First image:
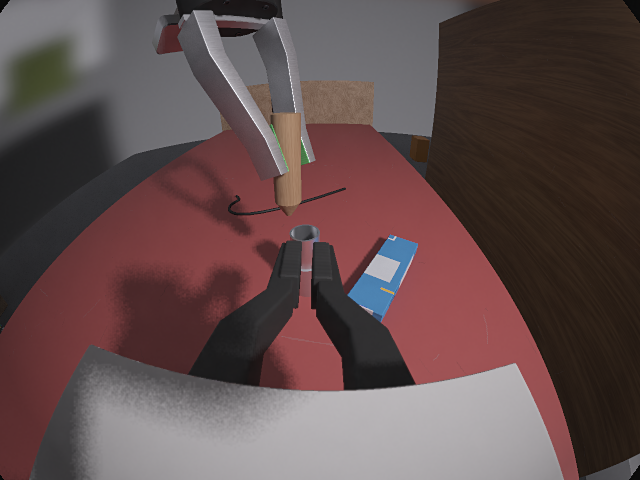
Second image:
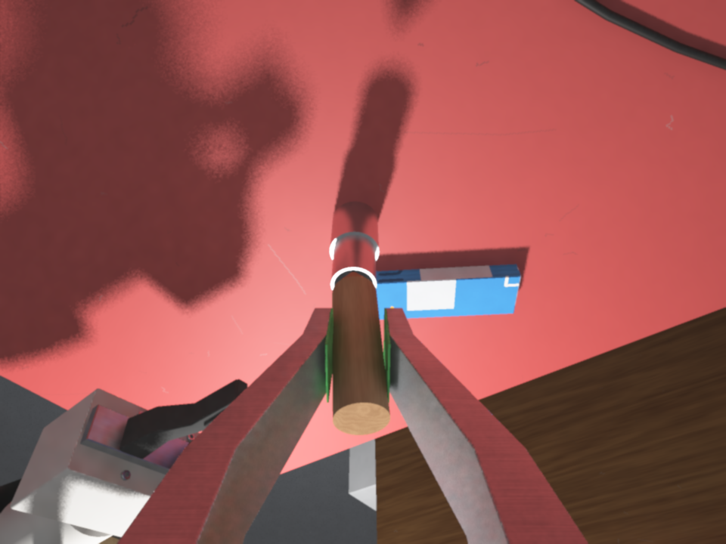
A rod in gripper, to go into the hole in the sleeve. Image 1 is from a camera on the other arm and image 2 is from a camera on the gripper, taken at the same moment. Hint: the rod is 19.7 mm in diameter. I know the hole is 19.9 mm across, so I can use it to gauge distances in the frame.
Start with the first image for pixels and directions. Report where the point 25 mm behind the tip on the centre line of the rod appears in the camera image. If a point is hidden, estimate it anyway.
(287, 183)
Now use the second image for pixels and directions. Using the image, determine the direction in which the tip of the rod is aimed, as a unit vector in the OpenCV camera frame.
[-0.05, -0.64, 0.76]
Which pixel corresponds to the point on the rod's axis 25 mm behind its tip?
(355, 314)
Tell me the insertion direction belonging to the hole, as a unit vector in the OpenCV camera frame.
[0.00, -0.64, 0.77]
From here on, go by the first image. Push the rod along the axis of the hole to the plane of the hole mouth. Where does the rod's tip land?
(289, 226)
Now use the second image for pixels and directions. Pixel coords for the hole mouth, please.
(353, 285)
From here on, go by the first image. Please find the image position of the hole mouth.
(304, 232)
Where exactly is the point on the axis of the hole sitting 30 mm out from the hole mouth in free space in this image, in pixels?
(302, 196)
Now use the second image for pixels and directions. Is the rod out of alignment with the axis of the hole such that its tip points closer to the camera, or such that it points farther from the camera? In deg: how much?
0°
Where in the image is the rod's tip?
(353, 275)
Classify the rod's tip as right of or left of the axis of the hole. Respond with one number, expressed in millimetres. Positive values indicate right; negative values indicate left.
-0.3
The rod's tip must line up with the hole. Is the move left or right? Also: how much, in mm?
0.3 mm right
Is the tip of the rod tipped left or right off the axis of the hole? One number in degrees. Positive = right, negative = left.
-3
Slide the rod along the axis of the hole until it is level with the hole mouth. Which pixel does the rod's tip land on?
(353, 261)
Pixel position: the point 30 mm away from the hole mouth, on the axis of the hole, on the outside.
(352, 329)
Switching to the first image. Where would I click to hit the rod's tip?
(288, 214)
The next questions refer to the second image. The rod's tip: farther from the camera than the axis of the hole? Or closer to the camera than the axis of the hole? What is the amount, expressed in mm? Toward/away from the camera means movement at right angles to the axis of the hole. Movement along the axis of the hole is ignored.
15.1 mm closer
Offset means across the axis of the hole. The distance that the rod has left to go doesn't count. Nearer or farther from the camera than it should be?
nearer
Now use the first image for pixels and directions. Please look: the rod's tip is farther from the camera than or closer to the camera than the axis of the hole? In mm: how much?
10.6 mm farther
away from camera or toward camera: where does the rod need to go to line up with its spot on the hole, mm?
toward camera, 10.6 mm
